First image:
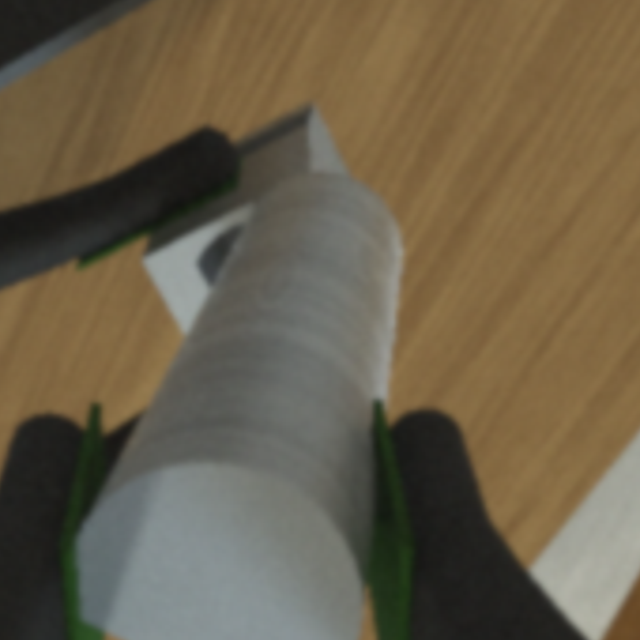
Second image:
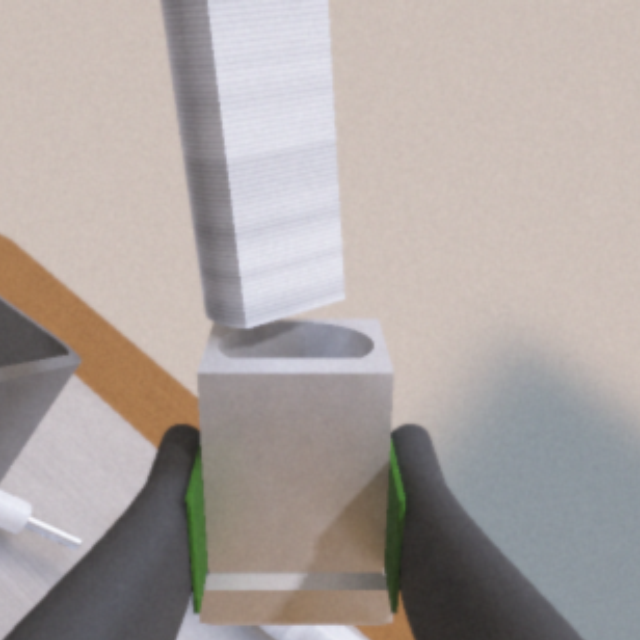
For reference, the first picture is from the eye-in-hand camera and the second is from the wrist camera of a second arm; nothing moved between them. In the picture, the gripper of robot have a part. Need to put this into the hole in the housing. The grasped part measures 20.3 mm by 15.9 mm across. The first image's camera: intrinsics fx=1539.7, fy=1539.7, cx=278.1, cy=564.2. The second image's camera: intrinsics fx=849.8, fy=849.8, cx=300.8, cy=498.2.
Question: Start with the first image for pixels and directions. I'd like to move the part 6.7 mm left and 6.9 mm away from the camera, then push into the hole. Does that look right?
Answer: Not yet. Tilt the part's back end 5.1° right and 2.7° away from the camera, pivoting on its tip. Turn it 34.4° clockwise, as seen from its back end. Then make that move, and slide it straight in.
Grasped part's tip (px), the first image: (321, 253)
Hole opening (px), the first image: (269, 298)
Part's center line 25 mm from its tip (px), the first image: (305, 305)
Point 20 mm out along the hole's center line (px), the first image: (267, 350)
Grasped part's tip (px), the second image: (274, 304)
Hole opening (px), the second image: (296, 343)
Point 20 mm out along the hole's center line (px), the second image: (295, 188)
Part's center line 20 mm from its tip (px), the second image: (260, 157)
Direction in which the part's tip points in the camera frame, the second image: [0.08, 0.86, 0.51]
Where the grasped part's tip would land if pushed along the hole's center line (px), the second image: (275, 324)
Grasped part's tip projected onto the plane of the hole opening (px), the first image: (321, 246)
